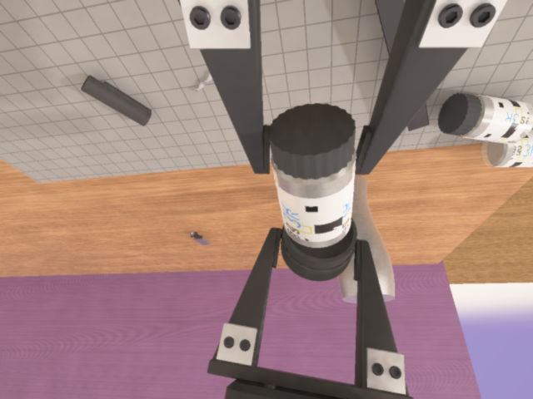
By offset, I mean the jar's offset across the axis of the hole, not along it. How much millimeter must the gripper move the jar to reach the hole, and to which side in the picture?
3 mm to the right
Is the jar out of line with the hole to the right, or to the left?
left
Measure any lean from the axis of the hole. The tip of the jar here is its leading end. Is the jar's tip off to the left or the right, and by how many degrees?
The right, 9°
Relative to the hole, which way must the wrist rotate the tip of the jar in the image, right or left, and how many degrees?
Left, 9 degrees
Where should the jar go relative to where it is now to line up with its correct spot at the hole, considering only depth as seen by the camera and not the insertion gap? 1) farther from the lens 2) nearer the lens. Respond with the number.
1
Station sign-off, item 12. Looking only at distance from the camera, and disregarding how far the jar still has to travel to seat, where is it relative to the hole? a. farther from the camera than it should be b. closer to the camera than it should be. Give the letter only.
b
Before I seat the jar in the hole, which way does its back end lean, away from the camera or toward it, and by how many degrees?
Away from the camera, by 2 degrees.
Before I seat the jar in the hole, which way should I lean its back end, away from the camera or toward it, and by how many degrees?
Toward the camera, by 2 degrees.
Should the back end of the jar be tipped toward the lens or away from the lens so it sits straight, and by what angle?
Toward the lens, 2°
